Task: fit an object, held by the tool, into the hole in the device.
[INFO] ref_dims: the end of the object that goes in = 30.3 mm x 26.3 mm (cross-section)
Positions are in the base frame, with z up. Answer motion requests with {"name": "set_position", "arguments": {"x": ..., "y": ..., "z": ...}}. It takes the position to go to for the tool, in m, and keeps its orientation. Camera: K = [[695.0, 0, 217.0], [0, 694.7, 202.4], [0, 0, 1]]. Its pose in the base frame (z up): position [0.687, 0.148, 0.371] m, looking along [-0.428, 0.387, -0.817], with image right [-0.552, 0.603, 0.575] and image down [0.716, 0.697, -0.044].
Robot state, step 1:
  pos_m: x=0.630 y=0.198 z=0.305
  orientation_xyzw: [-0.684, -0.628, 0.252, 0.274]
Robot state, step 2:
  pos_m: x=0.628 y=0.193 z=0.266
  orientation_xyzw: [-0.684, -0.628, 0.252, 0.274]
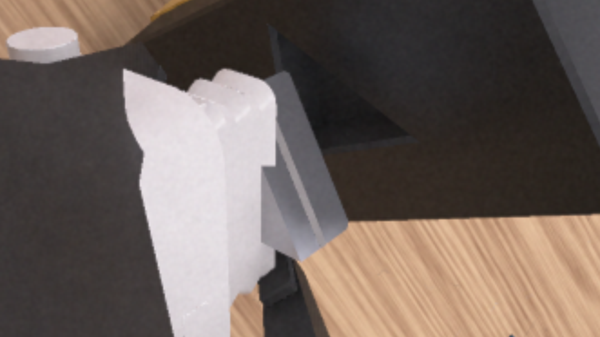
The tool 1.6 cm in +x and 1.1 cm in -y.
{"name": "set_position", "arguments": {"x": 0.644, "y": 0.182, "z": 0.266}}

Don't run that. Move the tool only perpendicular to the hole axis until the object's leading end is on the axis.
{"name": "set_position", "arguments": {"x": 0.628, "y": 0.192, "z": 0.267}}

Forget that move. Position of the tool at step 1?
x=0.630 y=0.198 z=0.305
